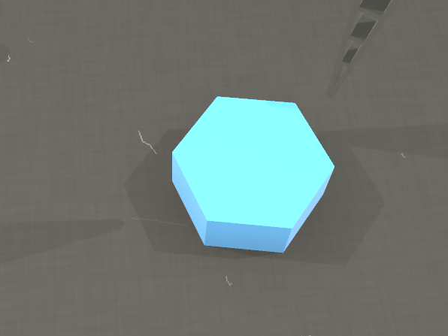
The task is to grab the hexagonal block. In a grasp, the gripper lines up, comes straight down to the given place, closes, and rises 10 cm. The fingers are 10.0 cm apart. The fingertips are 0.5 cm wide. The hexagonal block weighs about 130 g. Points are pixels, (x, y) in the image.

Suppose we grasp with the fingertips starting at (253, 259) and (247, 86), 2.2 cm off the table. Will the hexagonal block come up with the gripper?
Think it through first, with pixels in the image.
Way in: clear.
The fingers overlap it by 1.2 cm from their tips.
Width at the pads: 7.1 cm
Once gripped, the pads press on it about 5° from head-on.
Weight: about 130 g
Center of mass: (249, 173), 0.1 cm horizontally from the middle of where it's gripped
The pads can hold that.
Answer: Yes.
